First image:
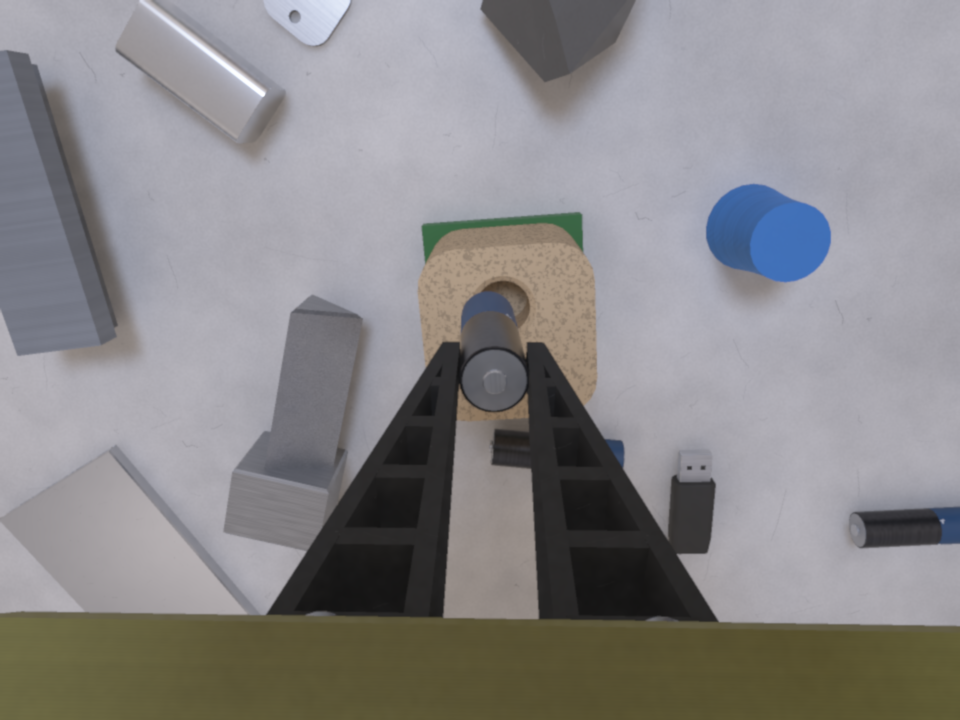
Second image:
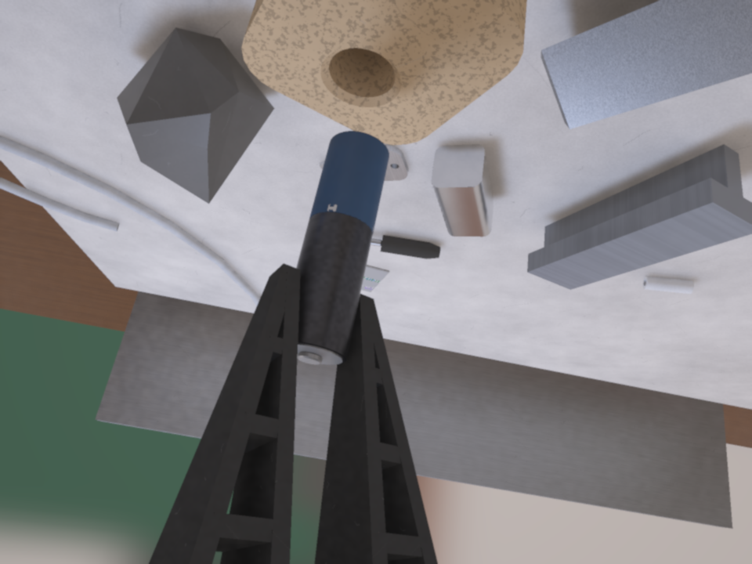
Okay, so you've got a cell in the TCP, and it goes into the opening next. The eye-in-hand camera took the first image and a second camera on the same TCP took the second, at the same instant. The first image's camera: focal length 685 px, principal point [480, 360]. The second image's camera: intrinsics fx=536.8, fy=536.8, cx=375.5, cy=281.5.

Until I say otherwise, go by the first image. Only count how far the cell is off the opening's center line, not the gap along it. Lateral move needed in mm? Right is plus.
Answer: 4 mm

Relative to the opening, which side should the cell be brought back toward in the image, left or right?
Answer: Right

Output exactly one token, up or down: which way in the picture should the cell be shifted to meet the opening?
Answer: down

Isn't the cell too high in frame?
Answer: Yes

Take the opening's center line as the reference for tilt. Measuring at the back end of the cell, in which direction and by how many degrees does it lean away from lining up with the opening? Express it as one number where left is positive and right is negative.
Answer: -2°

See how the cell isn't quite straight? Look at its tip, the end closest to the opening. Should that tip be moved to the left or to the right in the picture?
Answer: Right

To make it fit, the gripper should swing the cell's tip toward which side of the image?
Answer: Right
